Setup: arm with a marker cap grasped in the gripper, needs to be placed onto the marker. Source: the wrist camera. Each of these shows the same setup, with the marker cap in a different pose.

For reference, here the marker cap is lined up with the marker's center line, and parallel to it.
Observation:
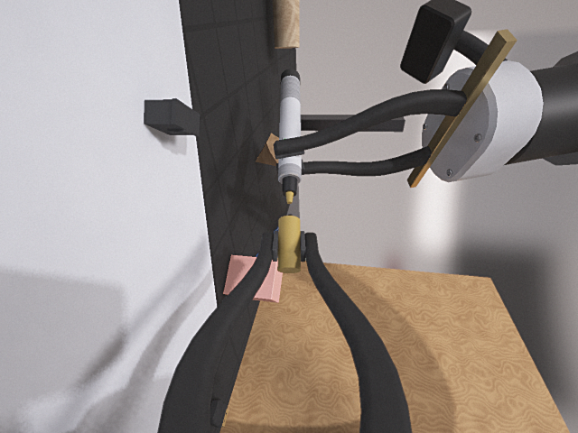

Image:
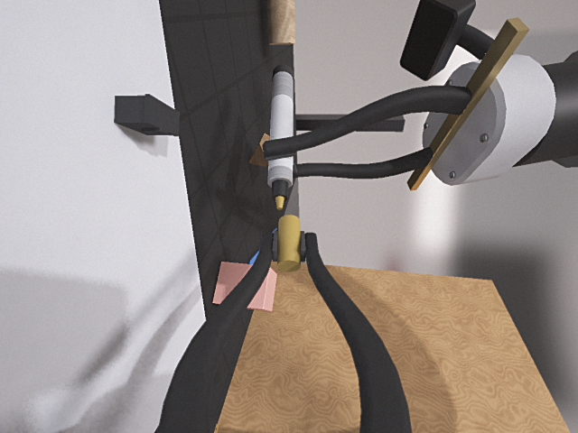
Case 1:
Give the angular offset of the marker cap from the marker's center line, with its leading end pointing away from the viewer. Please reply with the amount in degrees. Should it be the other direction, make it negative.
13
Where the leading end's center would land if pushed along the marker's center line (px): [289, 217]
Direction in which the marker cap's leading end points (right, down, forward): [0.01, -0.78, 0.63]

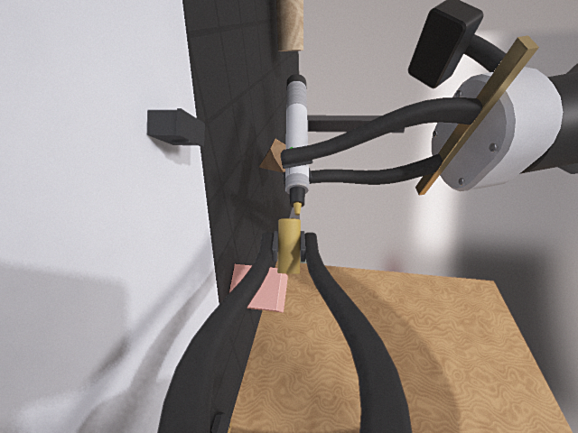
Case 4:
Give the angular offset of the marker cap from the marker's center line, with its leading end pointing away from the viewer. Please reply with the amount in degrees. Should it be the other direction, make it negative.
-19
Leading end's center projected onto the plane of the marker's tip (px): [289, 213]
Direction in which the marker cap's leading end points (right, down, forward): [0.02, -0.99, 0.12]

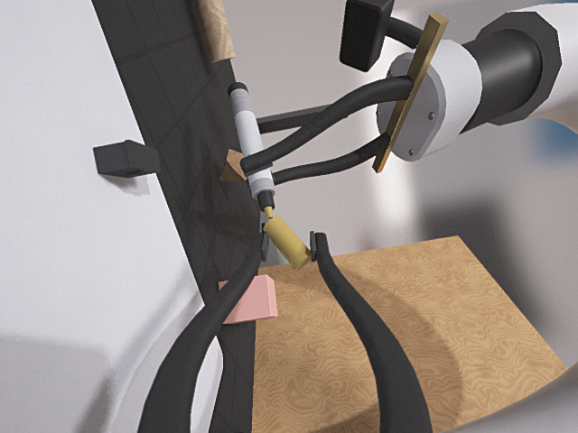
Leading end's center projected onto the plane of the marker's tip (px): [270, 218]
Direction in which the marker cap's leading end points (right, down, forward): [-0.62, -0.70, 0.36]

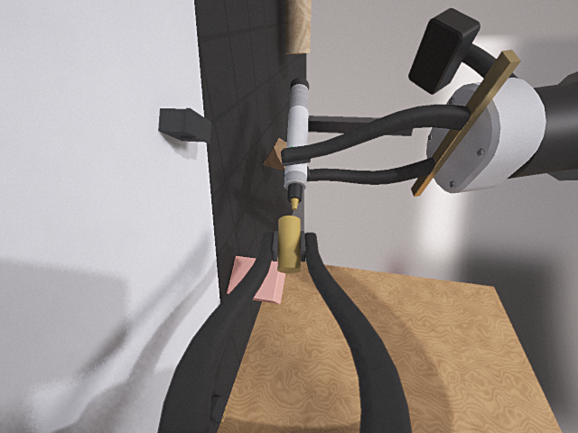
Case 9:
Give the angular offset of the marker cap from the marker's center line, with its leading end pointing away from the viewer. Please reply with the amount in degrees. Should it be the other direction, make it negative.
0
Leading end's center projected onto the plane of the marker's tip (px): [290, 203]
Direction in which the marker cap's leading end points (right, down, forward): [0.01, -0.90, 0.44]
